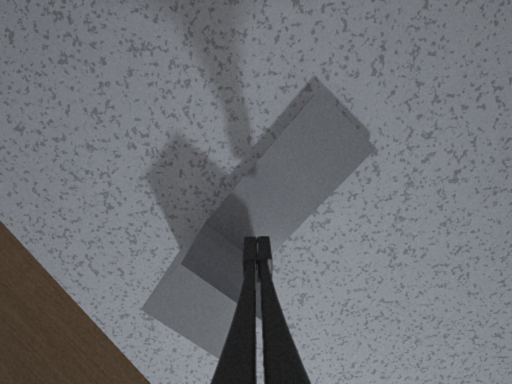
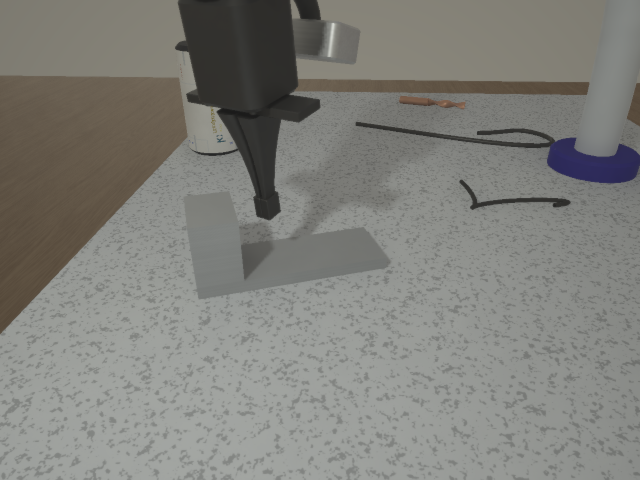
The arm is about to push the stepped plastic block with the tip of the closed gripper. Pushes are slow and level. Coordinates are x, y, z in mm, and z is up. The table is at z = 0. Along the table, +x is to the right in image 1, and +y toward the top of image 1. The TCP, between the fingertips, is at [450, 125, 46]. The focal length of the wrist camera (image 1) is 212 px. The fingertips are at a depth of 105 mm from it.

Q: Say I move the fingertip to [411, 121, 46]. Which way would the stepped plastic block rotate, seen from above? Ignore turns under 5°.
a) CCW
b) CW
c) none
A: a
